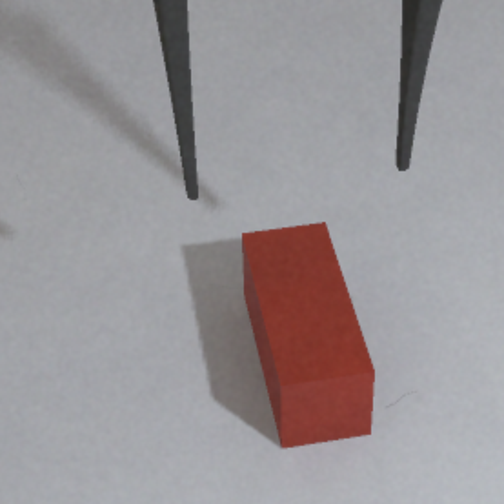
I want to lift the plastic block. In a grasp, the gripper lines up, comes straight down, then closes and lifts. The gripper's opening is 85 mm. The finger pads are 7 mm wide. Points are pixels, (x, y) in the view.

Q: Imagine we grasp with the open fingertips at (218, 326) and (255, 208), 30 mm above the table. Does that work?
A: No.
